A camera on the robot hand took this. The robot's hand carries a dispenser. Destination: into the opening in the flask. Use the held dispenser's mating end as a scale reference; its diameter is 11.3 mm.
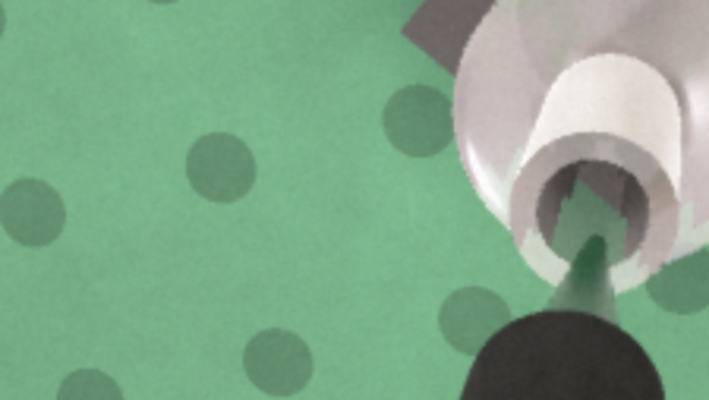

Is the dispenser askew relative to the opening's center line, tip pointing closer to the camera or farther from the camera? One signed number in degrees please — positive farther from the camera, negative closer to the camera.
0
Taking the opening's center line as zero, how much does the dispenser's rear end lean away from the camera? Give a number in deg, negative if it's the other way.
0
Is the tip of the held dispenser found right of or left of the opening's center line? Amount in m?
Right, 0.0009 m
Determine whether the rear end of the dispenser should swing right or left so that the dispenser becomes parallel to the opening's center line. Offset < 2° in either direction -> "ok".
ok
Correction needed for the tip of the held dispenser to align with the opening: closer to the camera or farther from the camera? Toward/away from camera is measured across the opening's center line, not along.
Closer
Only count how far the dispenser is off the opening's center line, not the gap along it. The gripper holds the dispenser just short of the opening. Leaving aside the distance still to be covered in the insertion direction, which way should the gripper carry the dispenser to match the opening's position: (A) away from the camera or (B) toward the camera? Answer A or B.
B
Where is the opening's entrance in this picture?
[593, 214]
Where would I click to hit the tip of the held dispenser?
[595, 244]
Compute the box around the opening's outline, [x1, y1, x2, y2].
[536, 159, 650, 269]
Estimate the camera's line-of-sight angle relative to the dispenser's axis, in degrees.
18°
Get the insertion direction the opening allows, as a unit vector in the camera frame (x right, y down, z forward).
[0.15, -0.16, 0.98]
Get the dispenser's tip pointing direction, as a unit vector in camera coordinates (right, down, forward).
[0.15, -0.15, 0.98]
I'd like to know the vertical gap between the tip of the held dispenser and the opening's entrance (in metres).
0.0002 m
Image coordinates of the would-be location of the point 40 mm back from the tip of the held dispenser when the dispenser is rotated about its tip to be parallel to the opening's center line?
[569, 391]
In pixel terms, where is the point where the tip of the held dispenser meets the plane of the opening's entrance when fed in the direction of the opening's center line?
[595, 244]
